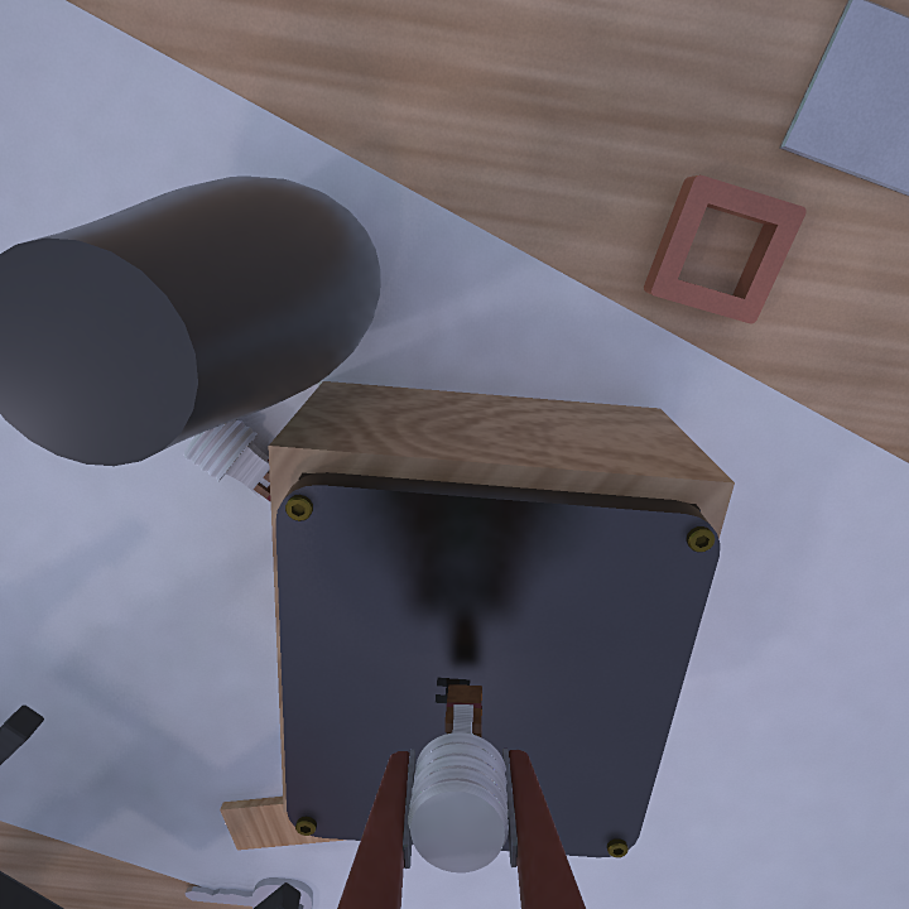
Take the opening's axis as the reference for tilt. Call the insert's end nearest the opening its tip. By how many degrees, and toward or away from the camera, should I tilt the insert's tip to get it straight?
6 degrees, toward the camera.
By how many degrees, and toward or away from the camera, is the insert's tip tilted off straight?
6 degrees, away from the camera.
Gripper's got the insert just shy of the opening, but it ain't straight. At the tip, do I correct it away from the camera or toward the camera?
Toward
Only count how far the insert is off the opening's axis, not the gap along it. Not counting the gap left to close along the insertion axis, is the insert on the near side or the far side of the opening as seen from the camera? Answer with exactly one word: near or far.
near
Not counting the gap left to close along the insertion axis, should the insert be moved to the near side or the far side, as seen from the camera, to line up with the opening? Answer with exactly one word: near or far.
far
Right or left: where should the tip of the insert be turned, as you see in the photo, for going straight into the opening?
left
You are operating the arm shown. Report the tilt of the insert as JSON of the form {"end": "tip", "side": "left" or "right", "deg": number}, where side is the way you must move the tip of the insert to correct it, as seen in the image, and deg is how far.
{"end": "tip", "side": "left", "deg": 2}
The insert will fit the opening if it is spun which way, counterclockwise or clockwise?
clockwise
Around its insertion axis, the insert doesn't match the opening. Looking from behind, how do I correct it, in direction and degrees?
Clockwise by 5°
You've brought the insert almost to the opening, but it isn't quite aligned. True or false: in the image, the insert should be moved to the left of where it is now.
True
